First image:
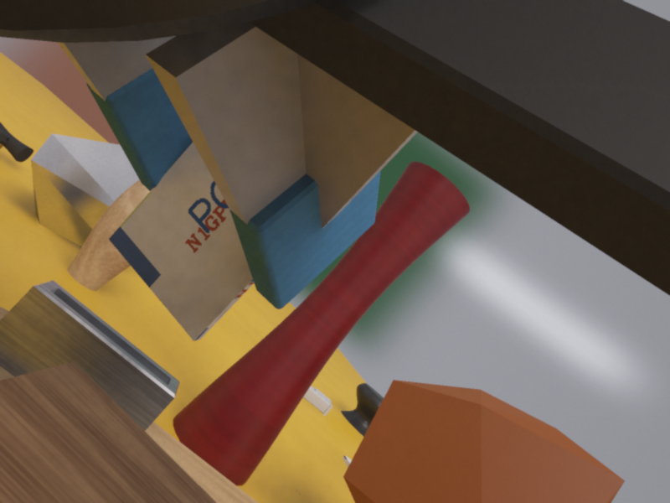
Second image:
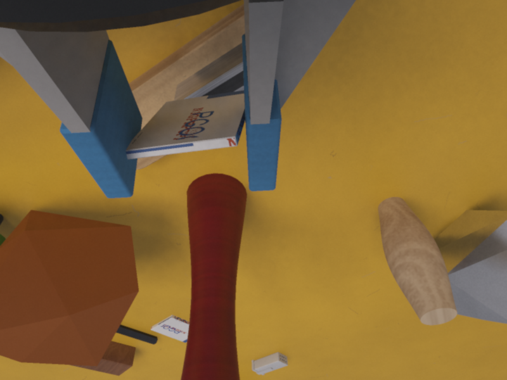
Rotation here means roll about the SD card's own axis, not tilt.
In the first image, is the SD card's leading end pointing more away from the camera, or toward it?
away

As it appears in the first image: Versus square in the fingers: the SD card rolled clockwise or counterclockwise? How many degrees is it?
8° counterclockwise

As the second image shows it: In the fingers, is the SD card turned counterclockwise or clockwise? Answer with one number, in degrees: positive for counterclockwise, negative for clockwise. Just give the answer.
8
